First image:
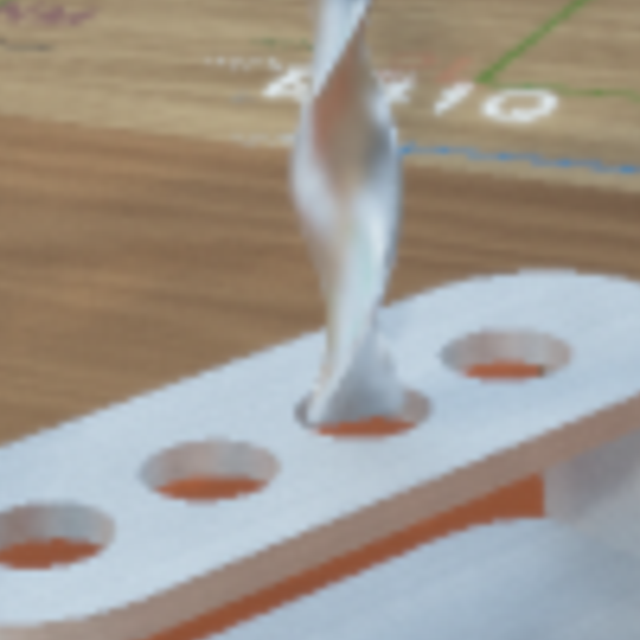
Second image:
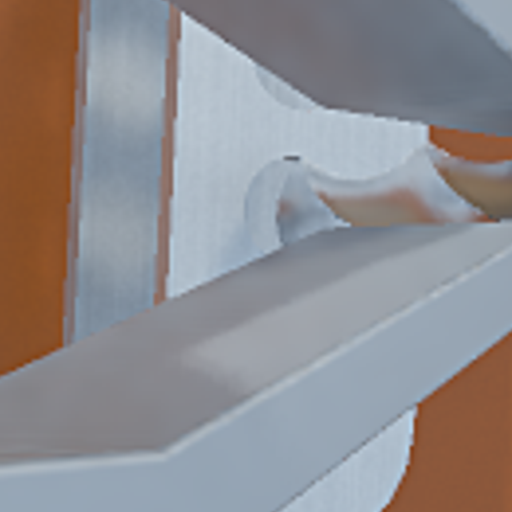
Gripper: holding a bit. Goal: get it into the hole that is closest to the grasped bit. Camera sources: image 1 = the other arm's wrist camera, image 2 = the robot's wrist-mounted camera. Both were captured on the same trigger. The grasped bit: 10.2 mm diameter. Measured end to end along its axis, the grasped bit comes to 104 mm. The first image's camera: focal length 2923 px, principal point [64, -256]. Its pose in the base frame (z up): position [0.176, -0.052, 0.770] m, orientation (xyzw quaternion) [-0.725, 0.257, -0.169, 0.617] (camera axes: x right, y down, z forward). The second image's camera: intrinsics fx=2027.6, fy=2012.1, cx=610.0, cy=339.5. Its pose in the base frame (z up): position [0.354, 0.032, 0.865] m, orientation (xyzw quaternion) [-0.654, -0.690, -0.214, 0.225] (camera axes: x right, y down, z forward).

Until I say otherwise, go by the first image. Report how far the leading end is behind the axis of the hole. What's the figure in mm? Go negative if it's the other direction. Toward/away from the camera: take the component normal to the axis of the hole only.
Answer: -0.4

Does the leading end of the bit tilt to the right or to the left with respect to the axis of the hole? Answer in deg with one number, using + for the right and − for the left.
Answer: -1
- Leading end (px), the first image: [356, 409]
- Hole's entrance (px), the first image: [363, 409]
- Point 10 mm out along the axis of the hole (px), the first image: [357, 303]
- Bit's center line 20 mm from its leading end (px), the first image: [346, 194]
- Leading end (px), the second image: [296, 205]
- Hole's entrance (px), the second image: [294, 211]
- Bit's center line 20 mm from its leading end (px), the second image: [386, 196]
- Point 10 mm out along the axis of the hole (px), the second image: [337, 206]
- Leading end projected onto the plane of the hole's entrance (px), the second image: [296, 205]
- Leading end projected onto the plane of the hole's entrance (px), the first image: [356, 411]
